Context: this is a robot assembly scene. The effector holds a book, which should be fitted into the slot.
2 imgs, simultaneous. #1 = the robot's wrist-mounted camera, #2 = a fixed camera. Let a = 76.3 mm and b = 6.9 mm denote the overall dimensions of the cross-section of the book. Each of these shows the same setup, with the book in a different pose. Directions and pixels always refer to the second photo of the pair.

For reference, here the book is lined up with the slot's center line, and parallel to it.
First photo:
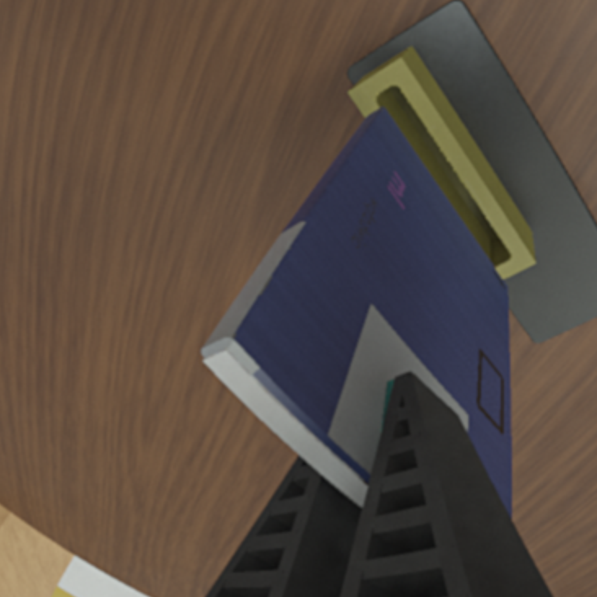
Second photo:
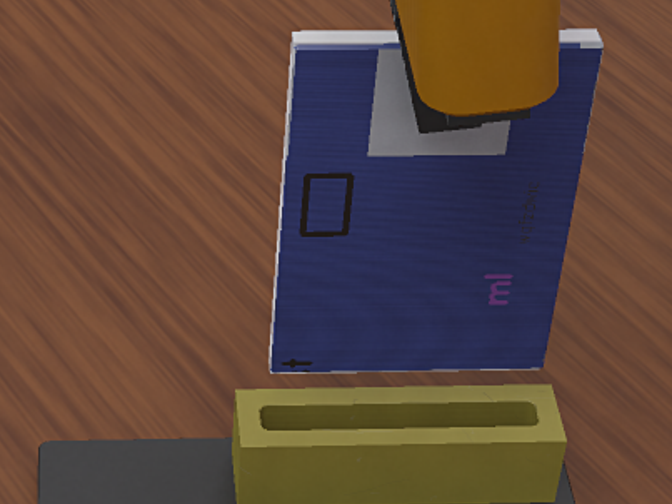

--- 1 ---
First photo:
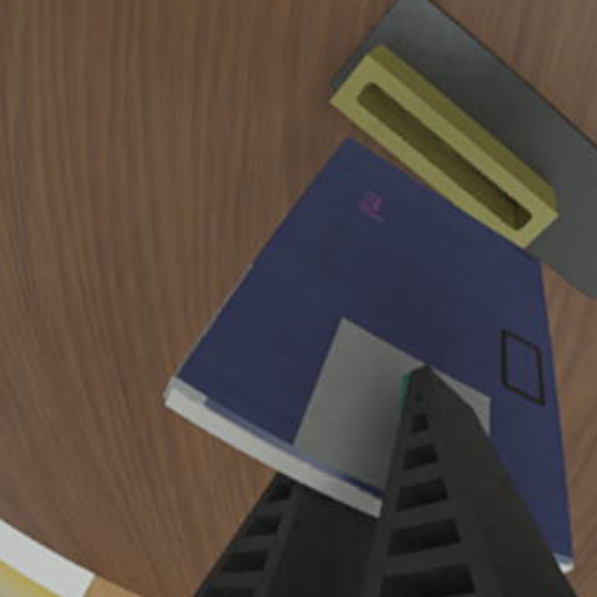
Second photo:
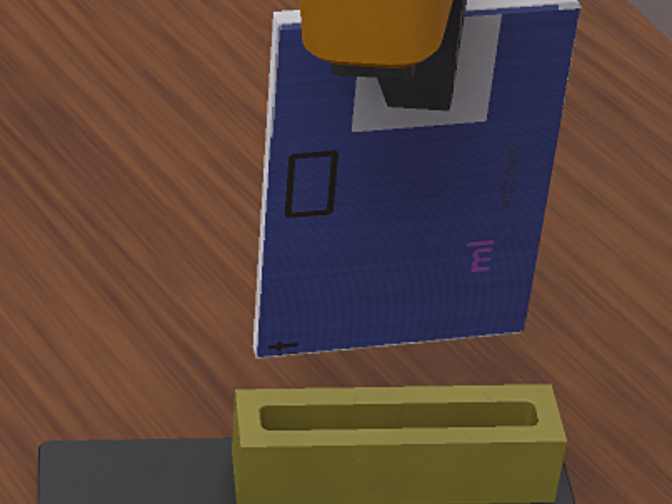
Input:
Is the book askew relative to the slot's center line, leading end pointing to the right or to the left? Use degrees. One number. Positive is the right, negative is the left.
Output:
0
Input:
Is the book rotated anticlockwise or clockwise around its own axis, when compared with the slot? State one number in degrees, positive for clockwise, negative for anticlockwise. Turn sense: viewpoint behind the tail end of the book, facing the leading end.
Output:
-6
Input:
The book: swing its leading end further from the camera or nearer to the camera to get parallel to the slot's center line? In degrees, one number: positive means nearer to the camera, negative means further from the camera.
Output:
0
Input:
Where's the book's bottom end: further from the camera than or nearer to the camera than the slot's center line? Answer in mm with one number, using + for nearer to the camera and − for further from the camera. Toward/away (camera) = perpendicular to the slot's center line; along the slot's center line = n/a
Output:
-3.3
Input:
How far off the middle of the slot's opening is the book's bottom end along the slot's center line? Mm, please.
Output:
25.4 mm
